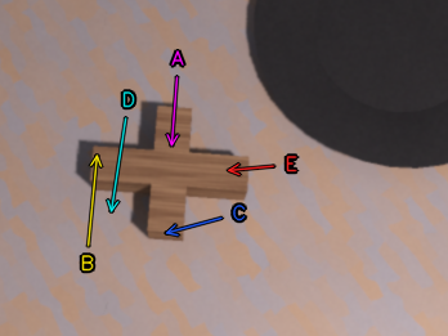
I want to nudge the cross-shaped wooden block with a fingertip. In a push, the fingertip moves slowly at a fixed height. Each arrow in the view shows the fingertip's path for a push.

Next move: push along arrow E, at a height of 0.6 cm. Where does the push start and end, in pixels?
From [273, 166] to [228, 170]

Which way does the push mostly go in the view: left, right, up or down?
left

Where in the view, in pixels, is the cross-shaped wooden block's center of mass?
[170, 173]

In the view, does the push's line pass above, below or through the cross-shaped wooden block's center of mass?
Through it

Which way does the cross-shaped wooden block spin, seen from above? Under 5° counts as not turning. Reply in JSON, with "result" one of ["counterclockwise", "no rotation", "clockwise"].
{"result": "no rotation"}
